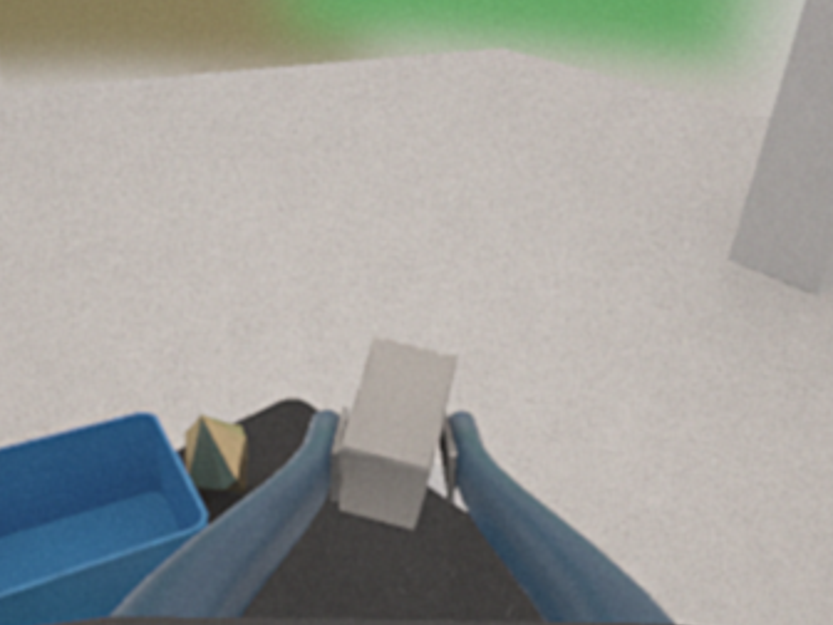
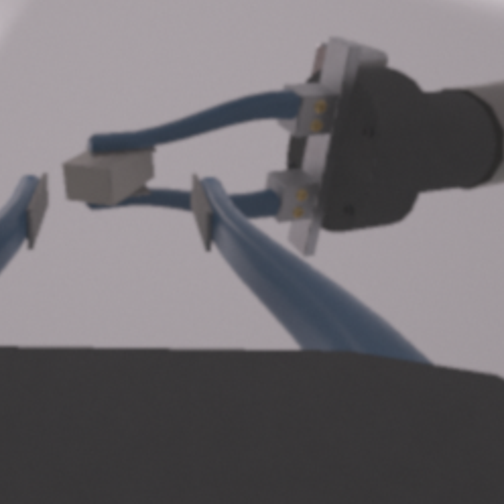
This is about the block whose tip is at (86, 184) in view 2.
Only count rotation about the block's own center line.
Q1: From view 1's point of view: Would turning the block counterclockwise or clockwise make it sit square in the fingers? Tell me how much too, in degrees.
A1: Counterclockwise, 13.6 degrees
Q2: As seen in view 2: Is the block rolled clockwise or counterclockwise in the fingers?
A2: Counterclockwise
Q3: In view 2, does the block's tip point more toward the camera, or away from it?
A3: Toward
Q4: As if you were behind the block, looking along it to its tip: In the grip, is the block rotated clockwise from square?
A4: Yes
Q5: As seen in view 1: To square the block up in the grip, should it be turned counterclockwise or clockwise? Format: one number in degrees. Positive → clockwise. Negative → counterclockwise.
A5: -13.6
